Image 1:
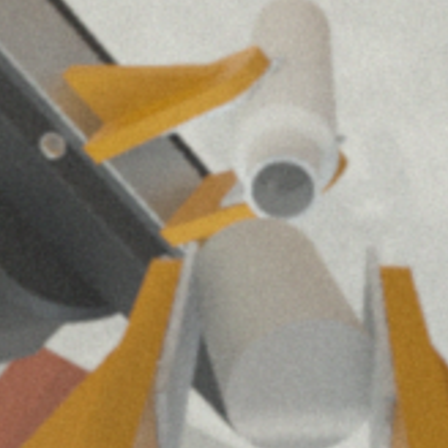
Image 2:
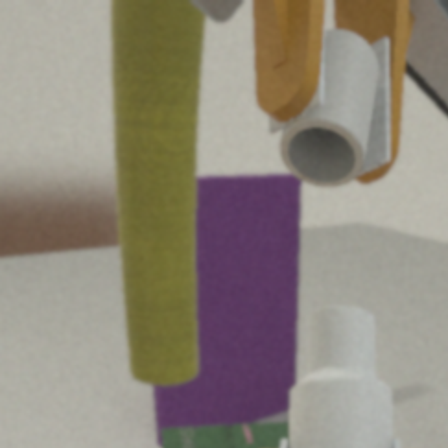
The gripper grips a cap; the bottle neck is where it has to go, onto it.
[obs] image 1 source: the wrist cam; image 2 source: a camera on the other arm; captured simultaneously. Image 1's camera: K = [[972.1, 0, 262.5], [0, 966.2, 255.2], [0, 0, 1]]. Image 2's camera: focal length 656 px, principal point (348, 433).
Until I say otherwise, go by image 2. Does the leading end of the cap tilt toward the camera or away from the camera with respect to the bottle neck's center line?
toward
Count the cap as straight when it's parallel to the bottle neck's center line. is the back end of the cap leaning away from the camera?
yes
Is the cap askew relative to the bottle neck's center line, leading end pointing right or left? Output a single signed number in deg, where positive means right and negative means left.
-7.6
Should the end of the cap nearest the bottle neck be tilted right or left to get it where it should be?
right
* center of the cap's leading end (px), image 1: (255, 277)
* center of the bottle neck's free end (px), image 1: (282, 190)
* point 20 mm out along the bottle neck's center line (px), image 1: (278, 257)
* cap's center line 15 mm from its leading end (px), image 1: (286, 345)
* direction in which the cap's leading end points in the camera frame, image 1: [-0.21, -0.44, 0.88]
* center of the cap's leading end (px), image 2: (321, 156)
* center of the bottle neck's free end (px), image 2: (341, 318)
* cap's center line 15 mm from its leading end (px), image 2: (333, 96)
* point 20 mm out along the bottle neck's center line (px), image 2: (342, 208)
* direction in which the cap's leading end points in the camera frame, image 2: [-0.13, 0.90, -0.41]
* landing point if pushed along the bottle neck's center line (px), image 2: (319, 318)
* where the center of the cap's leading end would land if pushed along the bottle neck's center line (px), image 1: (266, 171)
